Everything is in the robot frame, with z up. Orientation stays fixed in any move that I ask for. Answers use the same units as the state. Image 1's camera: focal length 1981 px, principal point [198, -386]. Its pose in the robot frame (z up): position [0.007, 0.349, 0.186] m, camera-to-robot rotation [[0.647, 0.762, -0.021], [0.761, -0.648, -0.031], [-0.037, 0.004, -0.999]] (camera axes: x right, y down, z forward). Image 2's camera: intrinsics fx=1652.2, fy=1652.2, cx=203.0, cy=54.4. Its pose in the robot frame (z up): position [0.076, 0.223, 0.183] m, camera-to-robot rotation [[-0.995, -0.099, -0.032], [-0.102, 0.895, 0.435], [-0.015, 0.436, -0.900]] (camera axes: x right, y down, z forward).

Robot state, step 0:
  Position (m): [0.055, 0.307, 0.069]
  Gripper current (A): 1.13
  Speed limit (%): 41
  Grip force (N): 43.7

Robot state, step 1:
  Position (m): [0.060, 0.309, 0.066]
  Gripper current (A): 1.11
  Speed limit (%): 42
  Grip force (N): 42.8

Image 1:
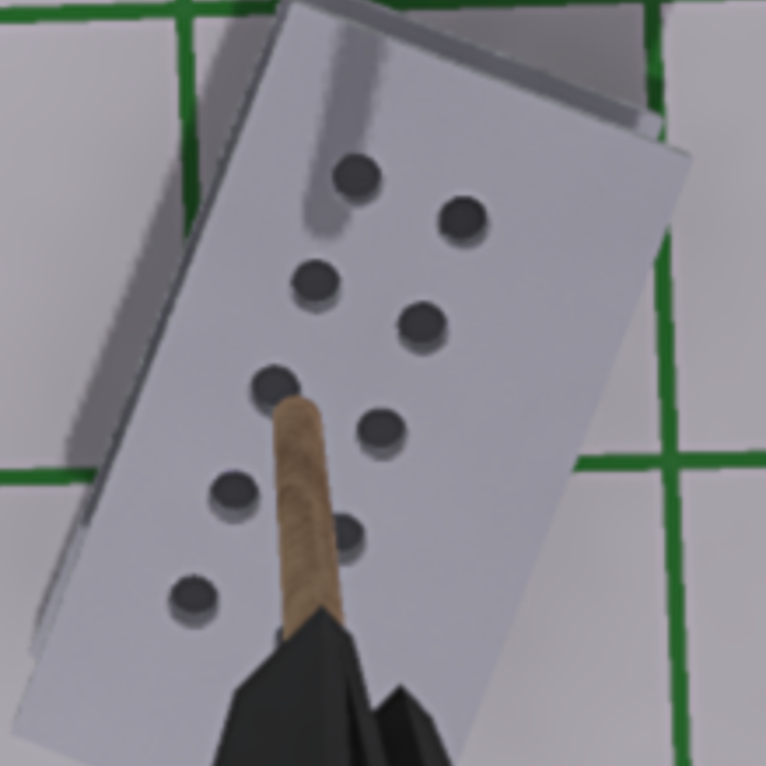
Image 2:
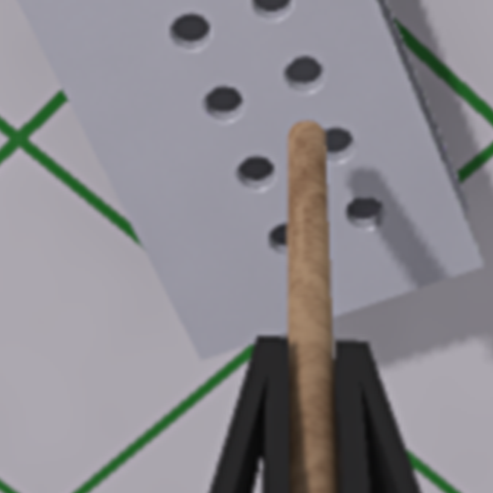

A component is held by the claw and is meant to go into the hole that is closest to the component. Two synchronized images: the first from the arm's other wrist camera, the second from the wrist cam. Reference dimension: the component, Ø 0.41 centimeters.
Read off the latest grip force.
42.8 N
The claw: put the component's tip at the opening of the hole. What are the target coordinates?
[0.060, 0.307, 0.056]
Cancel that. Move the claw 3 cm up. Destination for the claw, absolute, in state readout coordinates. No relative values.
[0.060, 0.309, 0.096]
